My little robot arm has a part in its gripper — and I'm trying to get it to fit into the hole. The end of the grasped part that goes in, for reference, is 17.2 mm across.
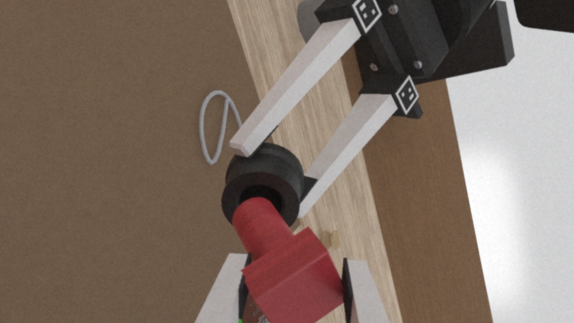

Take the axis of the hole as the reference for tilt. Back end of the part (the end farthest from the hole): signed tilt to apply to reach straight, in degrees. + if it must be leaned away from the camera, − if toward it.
6°

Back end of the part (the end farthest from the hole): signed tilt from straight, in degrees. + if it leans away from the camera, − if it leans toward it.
-6°

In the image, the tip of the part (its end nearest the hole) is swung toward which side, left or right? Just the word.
left

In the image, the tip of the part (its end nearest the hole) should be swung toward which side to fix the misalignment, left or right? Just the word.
right

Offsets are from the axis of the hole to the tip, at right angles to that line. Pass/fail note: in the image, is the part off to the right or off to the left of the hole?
Off to the left
